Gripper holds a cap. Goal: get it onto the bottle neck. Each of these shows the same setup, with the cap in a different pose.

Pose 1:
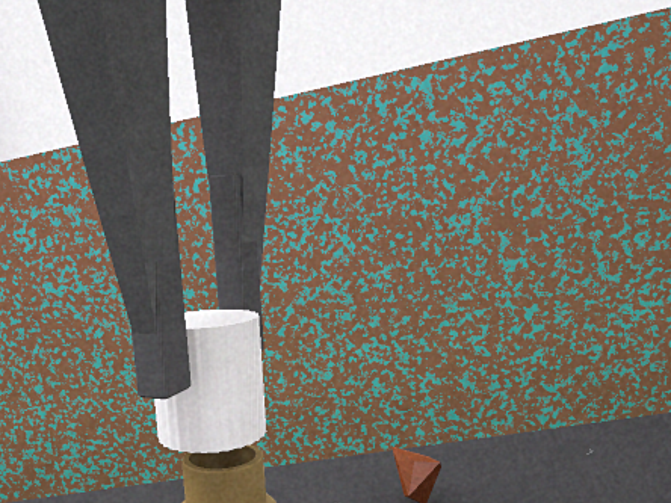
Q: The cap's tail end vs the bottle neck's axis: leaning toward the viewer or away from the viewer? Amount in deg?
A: 0 degrees
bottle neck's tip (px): [222, 455]
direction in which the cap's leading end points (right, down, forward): [0.07, 0.98, 0.19]

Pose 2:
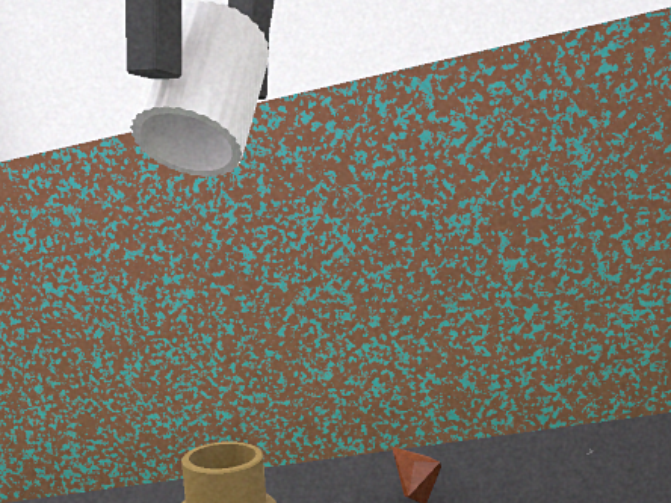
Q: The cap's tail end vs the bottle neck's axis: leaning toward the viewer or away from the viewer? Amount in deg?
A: away, 28 degrees
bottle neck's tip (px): [222, 455]
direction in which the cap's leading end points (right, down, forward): [-0.24, 0.93, -0.29]

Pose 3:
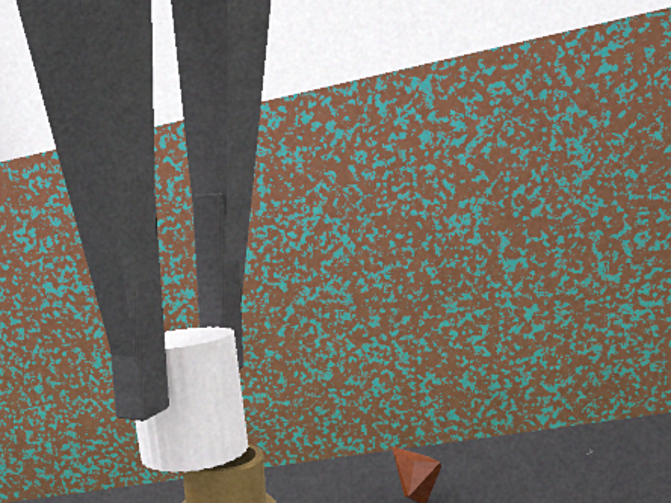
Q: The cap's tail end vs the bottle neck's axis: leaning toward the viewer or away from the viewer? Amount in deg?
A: away, 2 degrees
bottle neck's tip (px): [222, 455]
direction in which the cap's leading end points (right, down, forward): [0.13, 0.98, 0.16]

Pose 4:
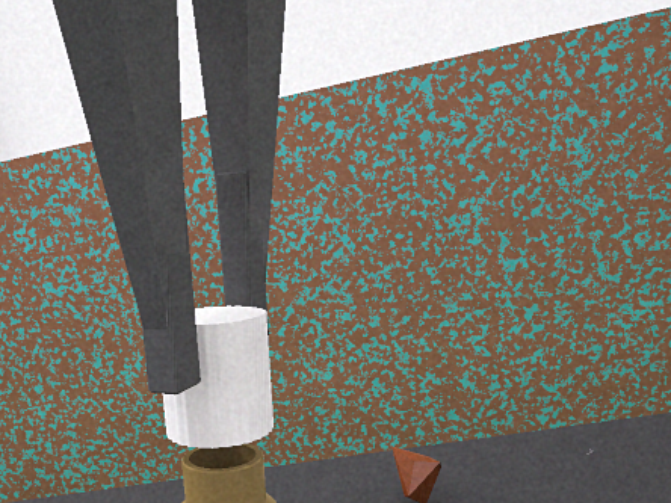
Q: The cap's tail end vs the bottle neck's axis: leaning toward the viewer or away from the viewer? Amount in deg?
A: 0 degrees
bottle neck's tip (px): [222, 455]
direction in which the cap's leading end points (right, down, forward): [0.08, 0.98, 0.19]
